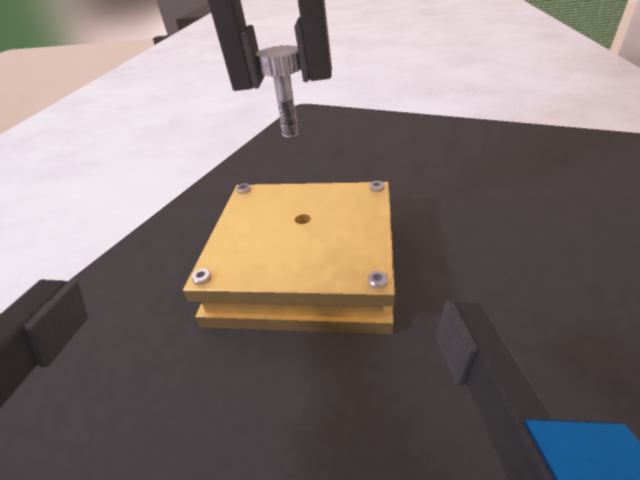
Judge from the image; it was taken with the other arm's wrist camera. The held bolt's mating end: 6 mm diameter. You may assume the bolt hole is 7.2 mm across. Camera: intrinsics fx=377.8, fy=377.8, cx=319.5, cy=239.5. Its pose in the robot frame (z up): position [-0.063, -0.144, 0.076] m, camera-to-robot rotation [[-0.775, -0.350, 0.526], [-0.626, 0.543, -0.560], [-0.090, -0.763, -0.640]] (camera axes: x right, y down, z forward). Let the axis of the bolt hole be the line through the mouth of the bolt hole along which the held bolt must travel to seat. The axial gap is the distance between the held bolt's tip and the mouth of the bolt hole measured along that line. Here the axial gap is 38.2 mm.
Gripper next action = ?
It's lined up and straight, so slide it straight in.

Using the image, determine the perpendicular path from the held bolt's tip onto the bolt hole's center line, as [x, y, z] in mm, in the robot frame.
[-0.3, 0.4, 0.0]

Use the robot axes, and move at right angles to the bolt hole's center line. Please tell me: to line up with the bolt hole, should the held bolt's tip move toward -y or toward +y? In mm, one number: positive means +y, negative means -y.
0.4

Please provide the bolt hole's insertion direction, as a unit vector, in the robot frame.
[0.00, 0.00, -1.00]

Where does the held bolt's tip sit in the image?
(290, 133)

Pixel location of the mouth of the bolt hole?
(302, 219)

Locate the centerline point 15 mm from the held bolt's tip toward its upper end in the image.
(284, 91)

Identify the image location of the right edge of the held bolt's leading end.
(298, 132)

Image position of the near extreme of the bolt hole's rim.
(303, 224)

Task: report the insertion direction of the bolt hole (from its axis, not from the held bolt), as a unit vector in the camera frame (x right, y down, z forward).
[0.09, 0.76, 0.64]

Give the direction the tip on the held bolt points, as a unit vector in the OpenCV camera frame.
[0.09, 0.76, 0.64]

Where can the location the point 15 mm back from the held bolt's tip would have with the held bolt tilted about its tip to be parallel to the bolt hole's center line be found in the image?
(284, 91)

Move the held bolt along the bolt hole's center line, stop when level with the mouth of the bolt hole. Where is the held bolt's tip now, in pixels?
(302, 218)
